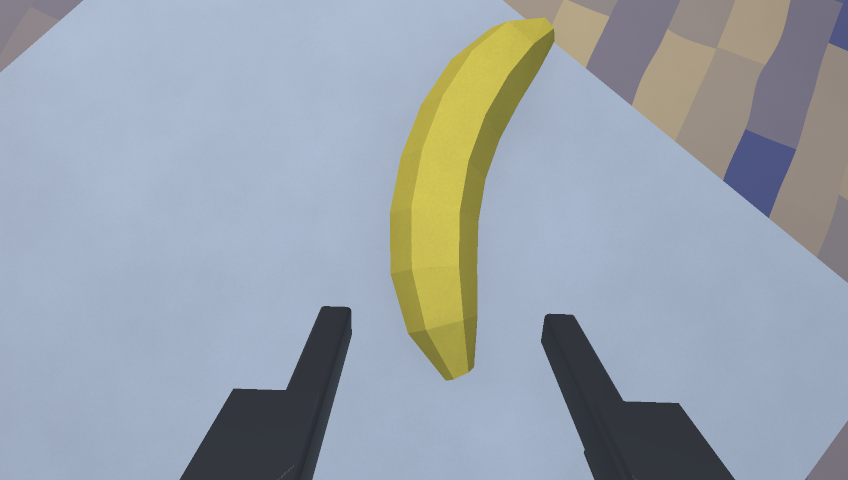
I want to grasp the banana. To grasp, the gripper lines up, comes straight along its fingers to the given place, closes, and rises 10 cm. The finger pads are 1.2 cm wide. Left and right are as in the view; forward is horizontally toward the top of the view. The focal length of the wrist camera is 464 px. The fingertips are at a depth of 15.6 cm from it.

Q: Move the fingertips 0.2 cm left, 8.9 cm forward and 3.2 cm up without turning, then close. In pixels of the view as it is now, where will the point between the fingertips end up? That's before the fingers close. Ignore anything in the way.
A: (444, 24)

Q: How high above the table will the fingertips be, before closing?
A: 5.3 cm

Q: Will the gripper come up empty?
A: Yes.
